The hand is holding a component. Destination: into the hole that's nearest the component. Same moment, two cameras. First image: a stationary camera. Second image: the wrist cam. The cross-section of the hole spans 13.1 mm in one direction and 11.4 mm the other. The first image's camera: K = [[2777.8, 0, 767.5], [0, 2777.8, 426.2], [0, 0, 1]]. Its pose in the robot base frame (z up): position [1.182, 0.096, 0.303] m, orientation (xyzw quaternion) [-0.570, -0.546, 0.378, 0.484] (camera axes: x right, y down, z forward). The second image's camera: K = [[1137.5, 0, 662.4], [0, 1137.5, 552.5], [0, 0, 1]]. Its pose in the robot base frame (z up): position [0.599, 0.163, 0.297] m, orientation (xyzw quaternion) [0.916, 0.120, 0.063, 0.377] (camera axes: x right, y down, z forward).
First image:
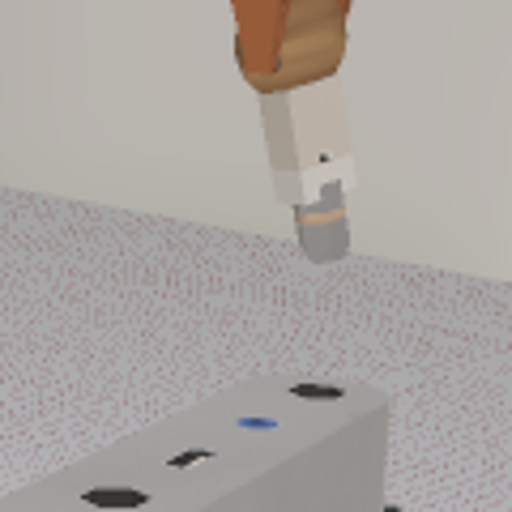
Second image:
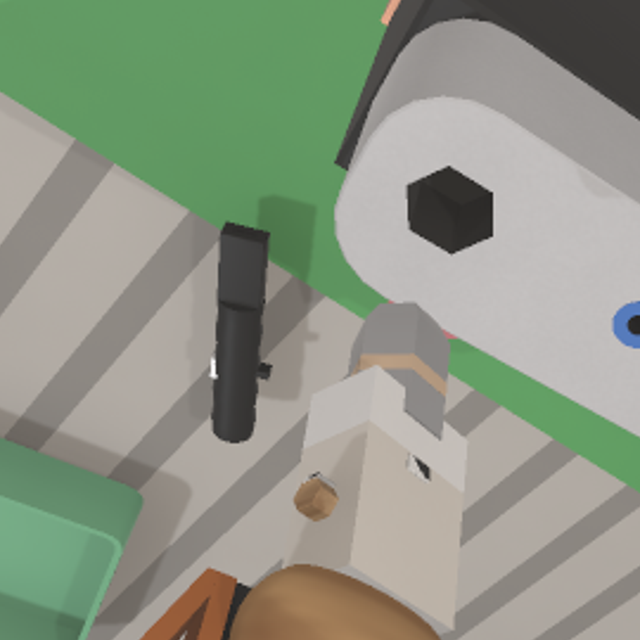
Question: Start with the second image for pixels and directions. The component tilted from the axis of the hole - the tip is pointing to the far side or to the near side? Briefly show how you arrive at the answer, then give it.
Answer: If it were straight, the component would be seen about 35° from end-on
It's seen about 47° from end-on
Its tail end leans 47 - 35 = 12° to the far side, so its tip points to the near side
So: near side
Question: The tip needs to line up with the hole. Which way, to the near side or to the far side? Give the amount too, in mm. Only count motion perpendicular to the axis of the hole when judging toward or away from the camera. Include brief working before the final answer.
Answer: The second image: tip at (403, 324), hole at (450, 211)
The first image: tip at (327, 258), hole at (317, 391)
Let g be the gap along the axis, d the offset away from the second image's camera, and s the offset to the right in the second image
s ≈ -2.4 mm
In the second image it looks 13.8 mm out along the axis: 0.49 g + 0.87 d + 0.01 s = 13.8
In the first image it looks 28.4 mm out along the axis: 0.97 g + 0.02 d - 0.25 s = 28.4
Solving: g = 28.7 mm, d = -0.3 mm
So: far side, 0.3 mm
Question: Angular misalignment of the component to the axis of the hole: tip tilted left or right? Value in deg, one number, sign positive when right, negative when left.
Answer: -4
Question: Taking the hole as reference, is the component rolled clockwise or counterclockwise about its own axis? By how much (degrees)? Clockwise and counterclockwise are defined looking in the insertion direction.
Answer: clockwise, 24 degrees
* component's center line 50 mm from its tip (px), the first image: (289, 27)
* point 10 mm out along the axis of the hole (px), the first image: (319, 346)
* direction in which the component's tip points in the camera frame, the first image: [0.11, 0.94, 0.33]
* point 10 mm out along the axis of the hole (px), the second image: (441, 249)
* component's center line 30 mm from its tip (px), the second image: (377, 539)
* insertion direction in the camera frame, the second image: [-0.03, -0.71, 0.71]
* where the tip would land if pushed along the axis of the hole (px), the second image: (432, 204)
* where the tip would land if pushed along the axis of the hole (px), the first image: (319, 389)
